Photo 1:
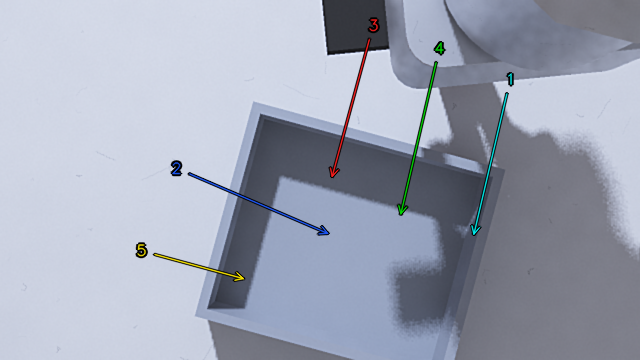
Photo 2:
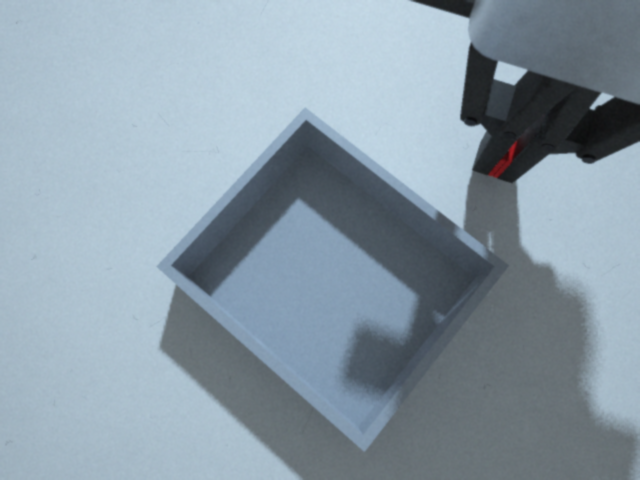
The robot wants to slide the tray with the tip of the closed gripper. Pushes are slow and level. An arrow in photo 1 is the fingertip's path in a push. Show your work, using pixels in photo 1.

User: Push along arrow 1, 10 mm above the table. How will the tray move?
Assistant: Center of mass: (348, 240)
Path: (506, 93) to (473, 234)
Looking along the push, its line passes 51 mm left of the center of mass.
Pushing on the left turns it clockwise.
Answer: It slides, and turns clockwise by about 25° (seen from above).
